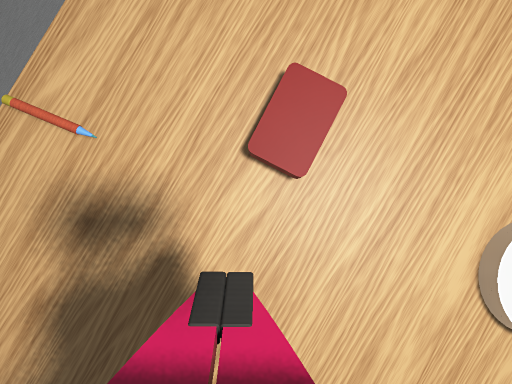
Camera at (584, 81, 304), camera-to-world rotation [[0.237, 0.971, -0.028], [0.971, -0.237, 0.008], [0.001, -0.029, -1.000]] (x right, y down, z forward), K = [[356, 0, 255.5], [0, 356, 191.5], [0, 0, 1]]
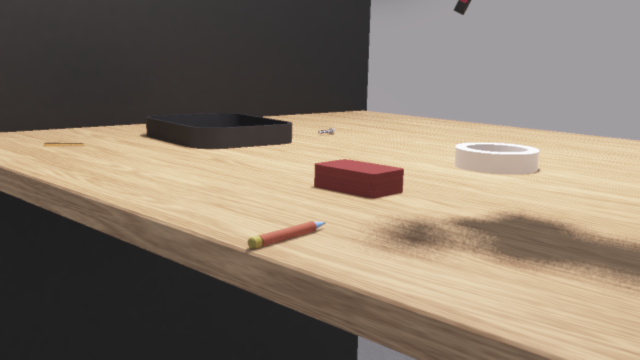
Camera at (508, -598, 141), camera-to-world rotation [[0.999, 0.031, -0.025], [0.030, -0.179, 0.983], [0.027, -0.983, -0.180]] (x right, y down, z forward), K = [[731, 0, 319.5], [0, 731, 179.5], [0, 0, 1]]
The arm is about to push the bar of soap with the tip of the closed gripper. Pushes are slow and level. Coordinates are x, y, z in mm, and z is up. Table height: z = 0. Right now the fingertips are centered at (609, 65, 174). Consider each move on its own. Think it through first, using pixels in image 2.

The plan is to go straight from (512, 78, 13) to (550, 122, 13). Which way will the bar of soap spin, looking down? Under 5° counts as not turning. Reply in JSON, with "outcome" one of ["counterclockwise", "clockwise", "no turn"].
Center of mass: (358, 177)
Path: (342, 185) to (380, 178)
Looking along the push, its line passes 21 mm right of the center of mass.
Pushing on the right turns it counterclockwise.
Answer: {"outcome": "counterclockwise"}

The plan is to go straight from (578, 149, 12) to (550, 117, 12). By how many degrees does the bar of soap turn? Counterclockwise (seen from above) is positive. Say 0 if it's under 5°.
Center of mass: (358, 177)
Path: (406, 175) to (380, 180)
Looking along the push, its line passes 25 mm left of the center of mass.
Pushing on the left turns it clockwise.
Answer: -29

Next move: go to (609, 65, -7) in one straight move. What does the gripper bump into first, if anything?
Path of the gripper's tip: (458, 12) to (446, 212)
Height above the table: 174 mm to -7 mm
After 173 mm, a finger hits the table at (450, 205).
Answer: The table

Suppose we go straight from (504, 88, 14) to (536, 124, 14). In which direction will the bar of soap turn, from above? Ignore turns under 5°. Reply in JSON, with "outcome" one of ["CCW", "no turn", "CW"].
Center of mass: (358, 177)
Path: (334, 182) to (366, 177)
Looking along the push, its line passes 10 mm right of the center of mass.
Pushing on the right turns it counterclockwise.
Answer: {"outcome": "CCW"}

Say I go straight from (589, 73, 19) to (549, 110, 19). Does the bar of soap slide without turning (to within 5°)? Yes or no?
Center of mass: (358, 177)
Path: (425, 182) to (380, 174)
Looking along the push, its line passes 1 mm right of the center of mass.
That leaves almost no lever to turn it.
Answer: Yes

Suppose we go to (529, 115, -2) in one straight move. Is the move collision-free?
Path of the gripper's tip: (458, 12) to (358, 194)
Height above the table: 174 mm to -2 mm
After 170 mm, a finger hits the bar of soap at (375, 170).
Answer: No.

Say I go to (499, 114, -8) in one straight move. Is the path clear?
Path of the gripper's tip: (458, 12) to (328, 199)
Height above the table: 174 mm to -8 mm
After 179 mm, a finger hits the bar of soap at (353, 170).
Answer: No
